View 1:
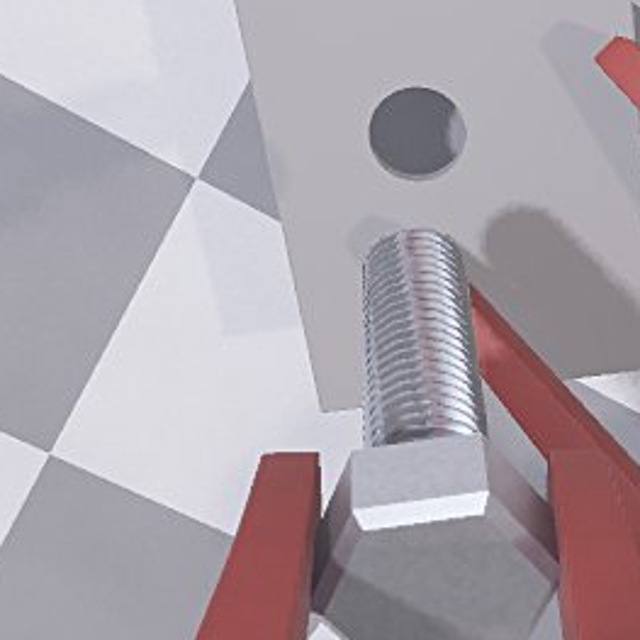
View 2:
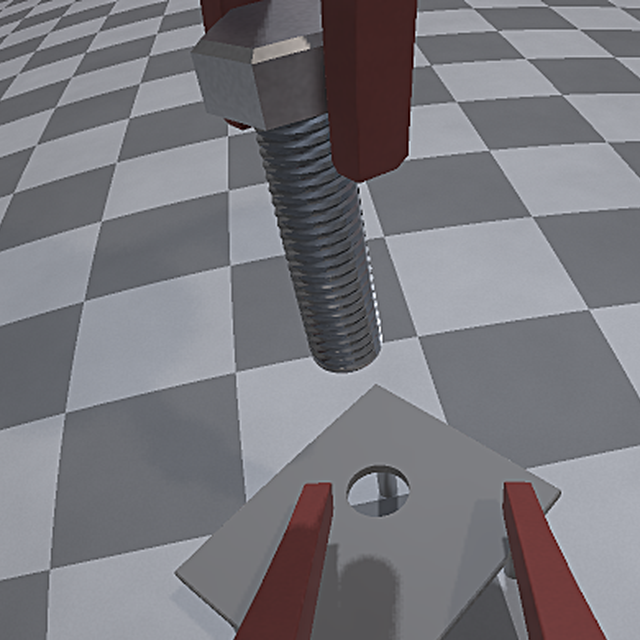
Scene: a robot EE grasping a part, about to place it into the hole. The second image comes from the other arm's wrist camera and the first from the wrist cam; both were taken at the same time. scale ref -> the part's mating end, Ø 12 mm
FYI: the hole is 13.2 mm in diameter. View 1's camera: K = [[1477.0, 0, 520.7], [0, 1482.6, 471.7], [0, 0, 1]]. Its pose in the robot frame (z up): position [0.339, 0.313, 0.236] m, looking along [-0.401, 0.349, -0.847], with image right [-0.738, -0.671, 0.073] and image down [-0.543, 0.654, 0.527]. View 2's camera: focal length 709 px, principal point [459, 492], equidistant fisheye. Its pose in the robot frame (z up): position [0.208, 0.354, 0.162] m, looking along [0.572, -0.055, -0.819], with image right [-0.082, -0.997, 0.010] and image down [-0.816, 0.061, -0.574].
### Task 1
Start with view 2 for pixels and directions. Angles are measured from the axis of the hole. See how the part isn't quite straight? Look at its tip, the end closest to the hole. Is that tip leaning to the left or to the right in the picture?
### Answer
Right
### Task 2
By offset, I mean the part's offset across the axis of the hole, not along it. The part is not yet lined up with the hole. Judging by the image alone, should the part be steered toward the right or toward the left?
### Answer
Toward the right
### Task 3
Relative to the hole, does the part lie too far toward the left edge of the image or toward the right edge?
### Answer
It lies too far toward the left edge.
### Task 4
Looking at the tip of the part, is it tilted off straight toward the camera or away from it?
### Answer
Away
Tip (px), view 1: [414, 271]
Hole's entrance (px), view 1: [417, 135]
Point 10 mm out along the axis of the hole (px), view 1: [418, 161]
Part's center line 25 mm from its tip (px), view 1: [422, 392]
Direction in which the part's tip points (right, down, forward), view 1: [-0.09, -0.58, 0.81]
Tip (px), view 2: [346, 347]
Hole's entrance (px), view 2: [378, 490]
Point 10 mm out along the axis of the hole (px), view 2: [373, 460]
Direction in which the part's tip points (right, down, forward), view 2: [0.02, 0.52, 0.85]
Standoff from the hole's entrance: 41 mm
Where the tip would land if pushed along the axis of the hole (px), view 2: [369, 492]
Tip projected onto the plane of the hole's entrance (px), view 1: [410, 146]
